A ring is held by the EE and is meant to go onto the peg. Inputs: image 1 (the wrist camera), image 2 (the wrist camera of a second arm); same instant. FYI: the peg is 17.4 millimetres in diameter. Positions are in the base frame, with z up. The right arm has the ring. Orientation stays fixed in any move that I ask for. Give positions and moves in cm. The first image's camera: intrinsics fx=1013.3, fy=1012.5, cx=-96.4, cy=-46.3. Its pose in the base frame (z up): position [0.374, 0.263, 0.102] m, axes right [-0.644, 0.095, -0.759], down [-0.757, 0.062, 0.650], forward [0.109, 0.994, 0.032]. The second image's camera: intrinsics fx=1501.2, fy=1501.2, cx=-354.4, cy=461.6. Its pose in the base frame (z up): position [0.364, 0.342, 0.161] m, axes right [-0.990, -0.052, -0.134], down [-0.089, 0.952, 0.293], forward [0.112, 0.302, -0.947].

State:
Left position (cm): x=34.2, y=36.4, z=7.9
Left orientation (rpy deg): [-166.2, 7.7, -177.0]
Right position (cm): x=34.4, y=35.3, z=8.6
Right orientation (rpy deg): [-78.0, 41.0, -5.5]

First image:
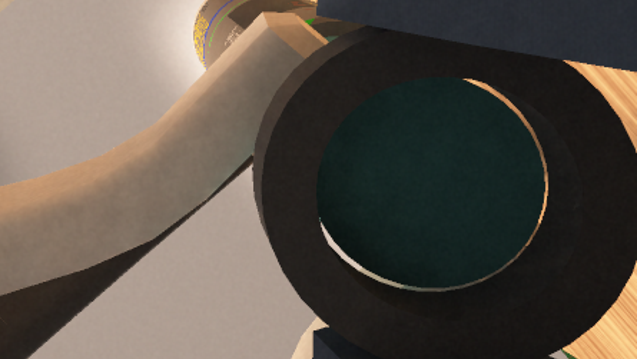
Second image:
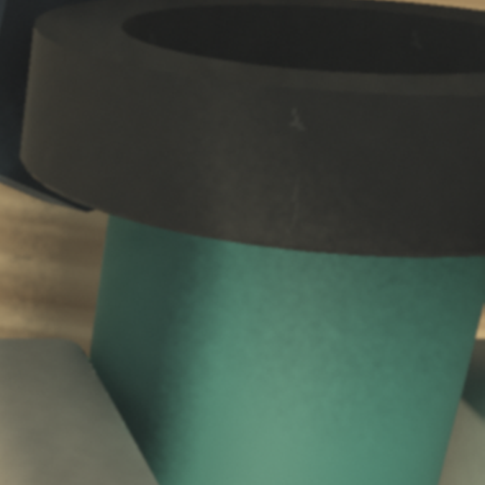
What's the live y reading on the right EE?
35.3 cm
